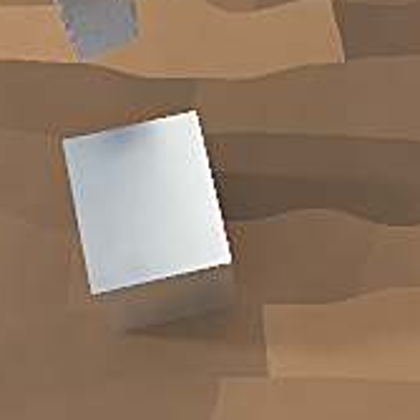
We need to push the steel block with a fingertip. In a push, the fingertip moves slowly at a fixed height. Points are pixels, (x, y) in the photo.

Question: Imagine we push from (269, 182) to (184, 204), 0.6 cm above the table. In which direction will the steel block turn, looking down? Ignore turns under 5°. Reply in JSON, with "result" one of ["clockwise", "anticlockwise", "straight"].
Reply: {"result": "anticlockwise"}
